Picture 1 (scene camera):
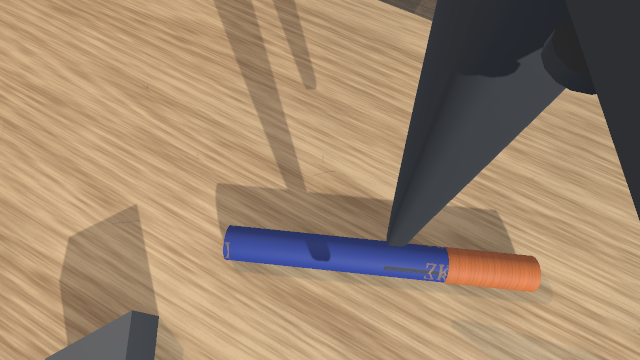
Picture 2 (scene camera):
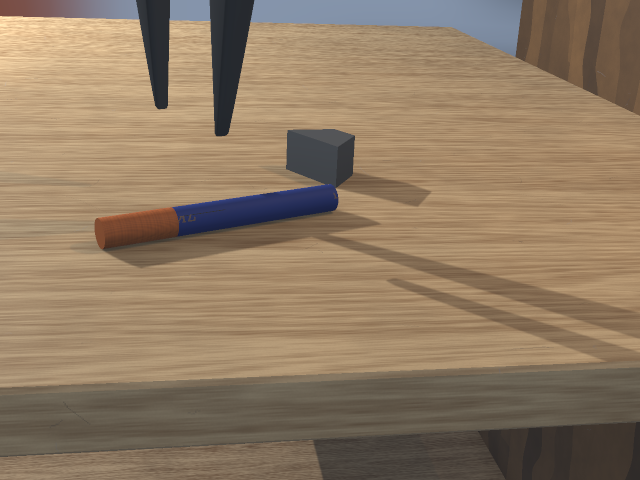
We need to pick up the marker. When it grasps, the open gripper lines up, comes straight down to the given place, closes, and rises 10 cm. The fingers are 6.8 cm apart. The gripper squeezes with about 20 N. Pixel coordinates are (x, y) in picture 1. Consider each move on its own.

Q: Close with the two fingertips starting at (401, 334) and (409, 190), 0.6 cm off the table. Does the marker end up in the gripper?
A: Yes.

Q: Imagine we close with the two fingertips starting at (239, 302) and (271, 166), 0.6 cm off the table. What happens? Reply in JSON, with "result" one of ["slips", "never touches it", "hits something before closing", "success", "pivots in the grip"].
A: {"result": "success"}

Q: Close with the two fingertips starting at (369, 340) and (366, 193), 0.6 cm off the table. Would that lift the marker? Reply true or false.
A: true

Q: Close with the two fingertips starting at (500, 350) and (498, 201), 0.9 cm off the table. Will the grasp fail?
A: No.

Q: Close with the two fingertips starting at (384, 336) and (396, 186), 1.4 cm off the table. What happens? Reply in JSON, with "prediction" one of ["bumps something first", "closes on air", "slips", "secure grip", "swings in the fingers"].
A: {"prediction": "slips"}

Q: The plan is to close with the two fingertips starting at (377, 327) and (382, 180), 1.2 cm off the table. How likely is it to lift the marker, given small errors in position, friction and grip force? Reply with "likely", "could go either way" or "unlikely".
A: could go either way

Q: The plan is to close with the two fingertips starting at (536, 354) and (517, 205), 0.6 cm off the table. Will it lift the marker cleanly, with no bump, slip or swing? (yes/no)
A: yes
